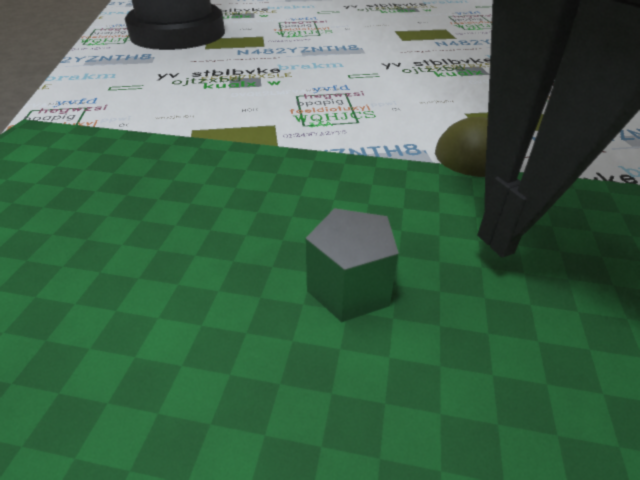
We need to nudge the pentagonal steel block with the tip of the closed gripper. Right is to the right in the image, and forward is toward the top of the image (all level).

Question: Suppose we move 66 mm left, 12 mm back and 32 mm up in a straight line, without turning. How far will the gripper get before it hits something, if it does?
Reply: All the way
